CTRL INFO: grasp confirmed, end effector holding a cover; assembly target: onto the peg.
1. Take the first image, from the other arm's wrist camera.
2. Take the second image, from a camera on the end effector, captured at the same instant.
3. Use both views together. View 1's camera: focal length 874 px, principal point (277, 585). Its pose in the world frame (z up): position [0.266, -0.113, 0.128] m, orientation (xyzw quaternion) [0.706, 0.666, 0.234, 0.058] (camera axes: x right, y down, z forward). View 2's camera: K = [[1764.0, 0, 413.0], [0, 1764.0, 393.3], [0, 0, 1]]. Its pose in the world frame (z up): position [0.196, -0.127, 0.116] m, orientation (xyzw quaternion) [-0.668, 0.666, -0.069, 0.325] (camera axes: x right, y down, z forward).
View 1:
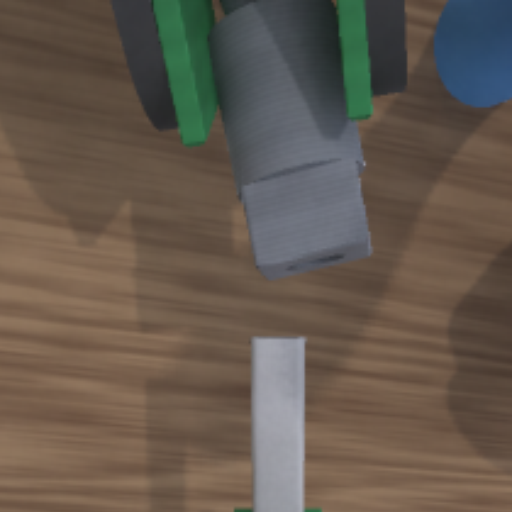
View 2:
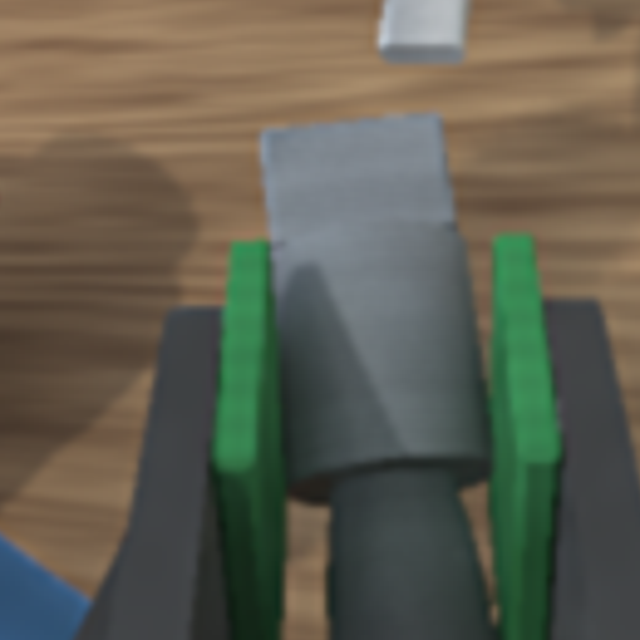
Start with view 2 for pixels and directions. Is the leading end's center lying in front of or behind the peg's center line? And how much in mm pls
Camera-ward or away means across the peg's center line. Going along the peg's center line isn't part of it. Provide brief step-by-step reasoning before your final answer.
View 2: leading end at (351, 146), peg at (421, 54)
View 1: leading end at (315, 262), peg at (277, 337)
Let g be the gap along the axis, d the offset away from view 2's camera, and s the offset to the right in view 2
s ≈ -3.9 mm
In view 2 it looks 6.6 mm out along the axis: 0.78 g + 0.62 d + 0.01 s = 6.6
In view 1 it looks 7.7 mm out along the axis: 1.0 g + 0.07 d + 0.01 s = 7.7
Solving: g = 7.7 mm, d = 1.1 mm
=> 1.1 mm behind
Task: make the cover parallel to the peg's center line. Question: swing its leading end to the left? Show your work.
Leading end at (351, 146)
30 mm back along its center line: (404, 579)
If it were straight, that would be at (292, 555)
The difference has a component of 115.5 px to the right
At about 16.33 px/mm, that's 115.5 / 16.33 = 7.1 mm
Its tail end leans asin(7.1 / 30) = 14° that way, so its leading end points to the left
=> no
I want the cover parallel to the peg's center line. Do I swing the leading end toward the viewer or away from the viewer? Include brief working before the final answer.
If it were straight, the cover would be seen about 55° from end-on
It's seen about 64° from end-on
Its tail end leans 64 - 55 = 9° away from the viewer, so its leading end points toward the viewer
=> away
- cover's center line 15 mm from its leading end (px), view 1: (287, 115)
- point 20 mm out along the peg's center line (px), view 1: (277, 134)
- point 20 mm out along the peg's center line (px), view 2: (390, 301)
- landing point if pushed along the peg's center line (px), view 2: (364, 55)
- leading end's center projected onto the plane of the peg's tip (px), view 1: (314, 337)
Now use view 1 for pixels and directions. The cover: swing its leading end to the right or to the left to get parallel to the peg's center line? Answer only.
left
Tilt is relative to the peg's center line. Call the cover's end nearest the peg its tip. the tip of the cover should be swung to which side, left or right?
left
